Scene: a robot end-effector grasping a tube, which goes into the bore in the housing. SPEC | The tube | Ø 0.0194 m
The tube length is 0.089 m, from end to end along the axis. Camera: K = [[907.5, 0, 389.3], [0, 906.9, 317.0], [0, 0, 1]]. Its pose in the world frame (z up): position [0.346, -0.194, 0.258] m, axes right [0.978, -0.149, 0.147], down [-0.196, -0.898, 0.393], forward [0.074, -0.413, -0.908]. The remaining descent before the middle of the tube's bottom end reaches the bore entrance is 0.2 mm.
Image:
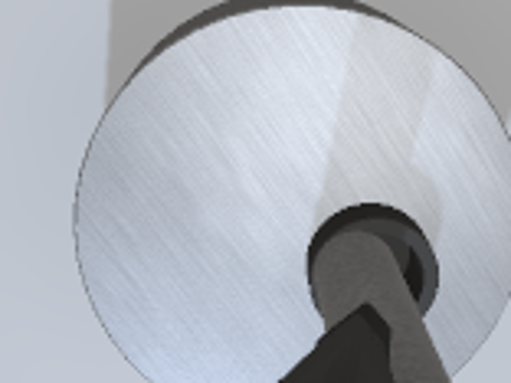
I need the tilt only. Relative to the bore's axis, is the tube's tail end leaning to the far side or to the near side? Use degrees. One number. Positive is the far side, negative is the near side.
0
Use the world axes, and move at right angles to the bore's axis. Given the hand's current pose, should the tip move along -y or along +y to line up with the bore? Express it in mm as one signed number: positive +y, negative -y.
-3.7
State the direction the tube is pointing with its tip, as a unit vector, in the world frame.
[0.00, 0.00, -1.00]
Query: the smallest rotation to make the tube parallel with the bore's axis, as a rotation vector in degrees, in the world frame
[0, 0, 0]
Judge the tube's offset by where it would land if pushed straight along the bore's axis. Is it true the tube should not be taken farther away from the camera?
No
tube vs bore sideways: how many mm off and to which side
3.6 mm, left
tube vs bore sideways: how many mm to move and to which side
3.6 mm, right
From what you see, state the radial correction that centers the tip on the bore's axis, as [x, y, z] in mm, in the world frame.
[4.3, -3.7, 0.0]
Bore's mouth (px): (375, 281)
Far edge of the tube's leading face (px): (367, 306)
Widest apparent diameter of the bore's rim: 100 px
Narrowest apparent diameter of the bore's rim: 92 px
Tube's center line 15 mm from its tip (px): (362, 294)
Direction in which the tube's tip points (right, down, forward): [-0.15, -0.39, 0.91]
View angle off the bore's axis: 22°
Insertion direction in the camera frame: [-0.15, -0.39, 0.91]
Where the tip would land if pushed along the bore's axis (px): (355, 270)
